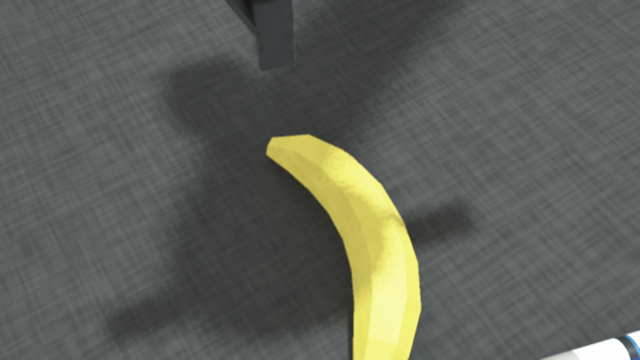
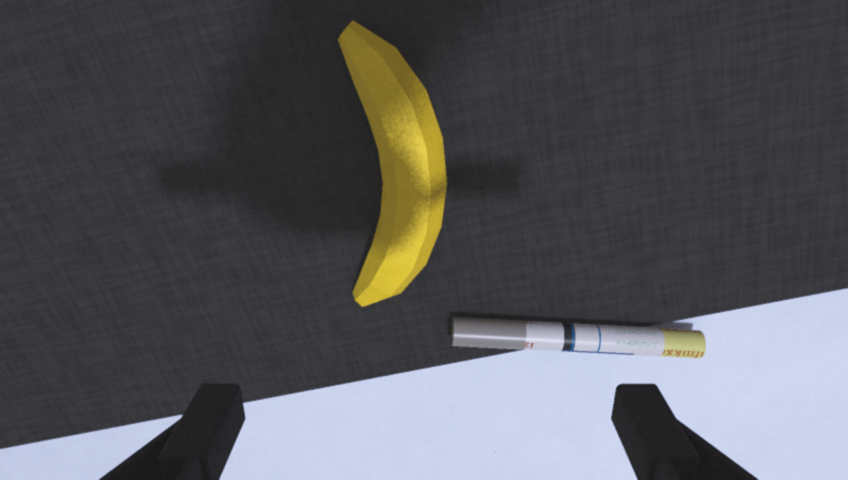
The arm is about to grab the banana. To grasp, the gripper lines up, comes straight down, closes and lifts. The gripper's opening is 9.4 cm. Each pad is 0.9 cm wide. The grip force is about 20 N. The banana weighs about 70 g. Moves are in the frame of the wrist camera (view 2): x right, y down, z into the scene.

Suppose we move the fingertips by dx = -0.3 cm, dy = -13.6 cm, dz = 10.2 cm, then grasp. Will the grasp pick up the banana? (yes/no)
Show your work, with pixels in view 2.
Open fingertips: (312, 23) and (527, 22)
Their height above the table: 1.5 cm
Way in: clear.
Between the pads: nothing. They close 0.2 cm short of it.
Answer: no

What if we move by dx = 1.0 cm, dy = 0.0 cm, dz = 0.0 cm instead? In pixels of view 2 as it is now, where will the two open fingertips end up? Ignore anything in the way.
(283, 402) and (652, 402)

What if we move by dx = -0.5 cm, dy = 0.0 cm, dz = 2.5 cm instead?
(252, 378) and (566, 378)
